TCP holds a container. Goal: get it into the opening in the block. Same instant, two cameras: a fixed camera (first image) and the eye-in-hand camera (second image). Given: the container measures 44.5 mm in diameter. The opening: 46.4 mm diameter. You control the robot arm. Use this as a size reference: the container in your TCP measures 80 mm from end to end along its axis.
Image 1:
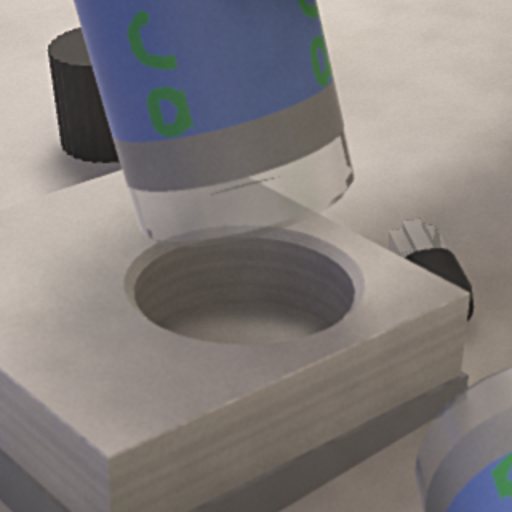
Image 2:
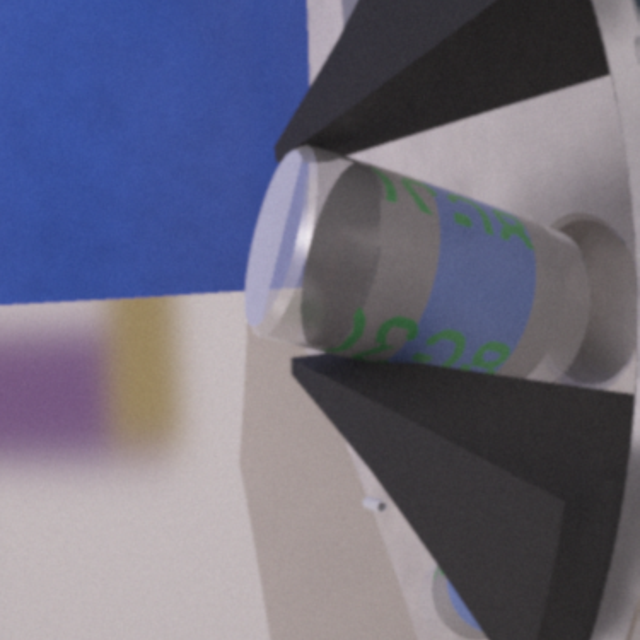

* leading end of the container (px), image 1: (248, 208)
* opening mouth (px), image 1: (244, 280)
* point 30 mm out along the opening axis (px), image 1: (245, 147)
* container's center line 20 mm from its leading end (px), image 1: (224, 113)
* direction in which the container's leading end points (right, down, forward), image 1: [0.25, 0.90, 0.37]
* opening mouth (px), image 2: (579, 303)
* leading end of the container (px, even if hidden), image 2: (539, 314)
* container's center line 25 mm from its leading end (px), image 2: (470, 293)
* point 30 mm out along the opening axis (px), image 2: (504, 314)
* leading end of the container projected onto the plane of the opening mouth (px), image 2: (579, 307)
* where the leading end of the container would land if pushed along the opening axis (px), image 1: (248, 282)
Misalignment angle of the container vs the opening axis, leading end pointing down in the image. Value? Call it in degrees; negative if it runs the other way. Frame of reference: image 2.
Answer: 18
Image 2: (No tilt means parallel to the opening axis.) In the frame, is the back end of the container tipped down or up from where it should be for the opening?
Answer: up
